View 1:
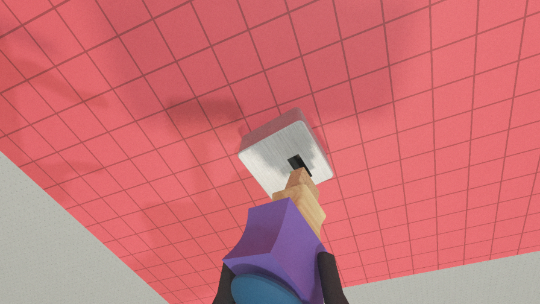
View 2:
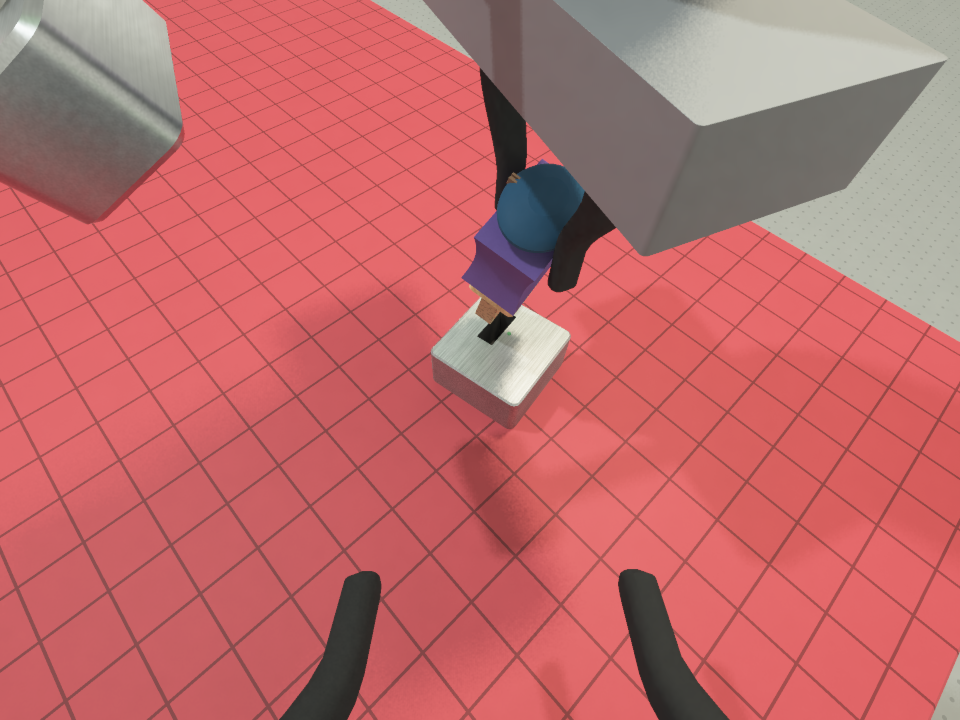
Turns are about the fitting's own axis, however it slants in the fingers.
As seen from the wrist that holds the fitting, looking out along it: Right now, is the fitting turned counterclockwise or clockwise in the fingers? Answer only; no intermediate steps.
counterclockwise
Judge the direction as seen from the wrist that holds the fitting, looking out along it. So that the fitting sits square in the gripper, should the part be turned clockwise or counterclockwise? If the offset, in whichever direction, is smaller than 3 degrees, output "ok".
clockwise
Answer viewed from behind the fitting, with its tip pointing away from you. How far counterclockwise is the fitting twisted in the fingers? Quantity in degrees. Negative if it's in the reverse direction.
32
